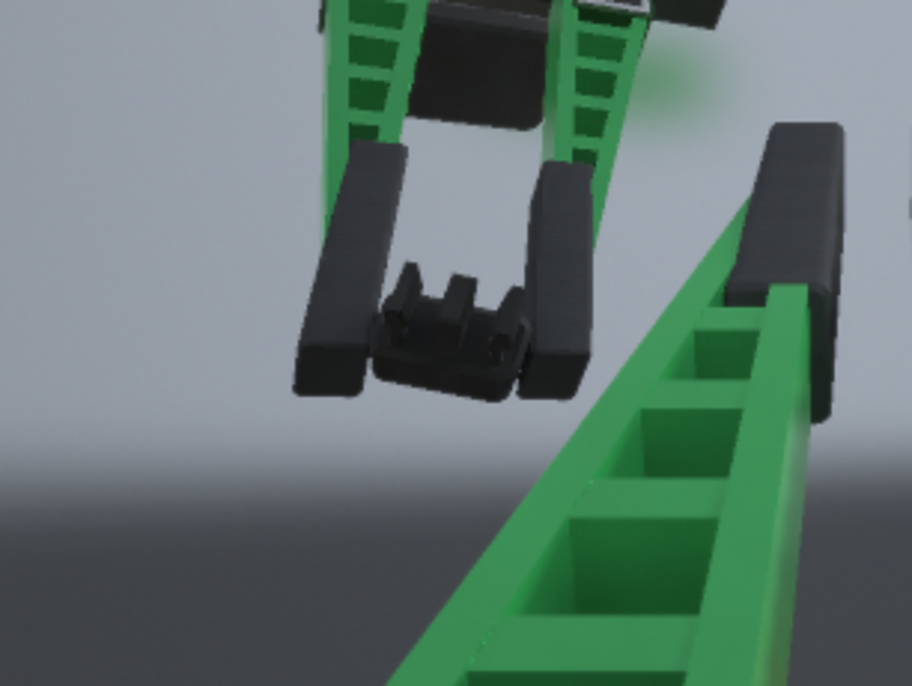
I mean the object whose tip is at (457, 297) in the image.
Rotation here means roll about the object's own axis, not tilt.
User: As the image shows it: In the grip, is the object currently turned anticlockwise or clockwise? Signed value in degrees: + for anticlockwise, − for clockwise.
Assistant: -11.0
